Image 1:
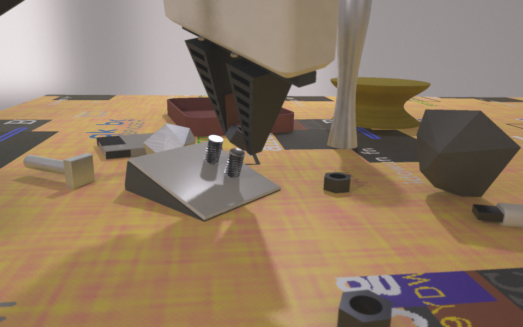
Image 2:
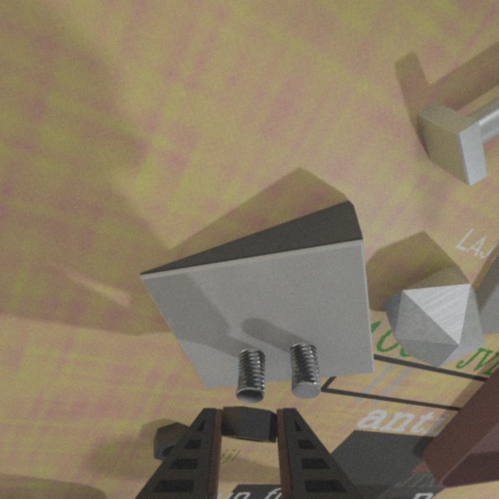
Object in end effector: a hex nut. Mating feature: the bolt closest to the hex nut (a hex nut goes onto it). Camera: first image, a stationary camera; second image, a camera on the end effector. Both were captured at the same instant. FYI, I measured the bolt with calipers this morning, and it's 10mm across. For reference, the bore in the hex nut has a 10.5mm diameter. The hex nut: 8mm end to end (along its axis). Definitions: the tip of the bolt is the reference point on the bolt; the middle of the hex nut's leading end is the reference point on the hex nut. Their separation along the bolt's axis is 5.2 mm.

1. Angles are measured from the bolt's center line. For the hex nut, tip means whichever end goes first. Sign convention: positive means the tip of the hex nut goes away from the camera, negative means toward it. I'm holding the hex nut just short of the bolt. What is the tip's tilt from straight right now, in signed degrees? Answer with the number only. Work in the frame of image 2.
-21
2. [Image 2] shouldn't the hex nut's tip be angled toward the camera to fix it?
no
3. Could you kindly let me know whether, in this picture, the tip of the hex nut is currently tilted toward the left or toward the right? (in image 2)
The tip is tilted toward the right.
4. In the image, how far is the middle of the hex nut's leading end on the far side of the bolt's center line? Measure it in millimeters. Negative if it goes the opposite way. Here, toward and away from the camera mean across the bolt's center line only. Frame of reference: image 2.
-1
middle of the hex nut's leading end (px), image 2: [250, 410]
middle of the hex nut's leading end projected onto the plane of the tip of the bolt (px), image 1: [236, 151]
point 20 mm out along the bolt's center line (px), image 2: [246, 459]
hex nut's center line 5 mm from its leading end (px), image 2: [249, 427]
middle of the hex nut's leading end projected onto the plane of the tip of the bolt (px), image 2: [251, 395]
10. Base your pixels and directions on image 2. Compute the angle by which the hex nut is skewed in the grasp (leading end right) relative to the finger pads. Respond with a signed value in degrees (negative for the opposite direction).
+6
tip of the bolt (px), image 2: [249, 396]
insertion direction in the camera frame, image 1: [-0.24, 0.87, 0.44]
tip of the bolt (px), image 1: [237, 151]
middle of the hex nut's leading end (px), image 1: [237, 143]
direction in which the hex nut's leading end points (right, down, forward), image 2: [0.11, -0.87, 0.49]
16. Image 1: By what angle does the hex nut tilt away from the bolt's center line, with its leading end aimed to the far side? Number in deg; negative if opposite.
-10
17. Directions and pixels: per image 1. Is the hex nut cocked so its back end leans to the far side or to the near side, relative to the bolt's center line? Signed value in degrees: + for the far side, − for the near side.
+10
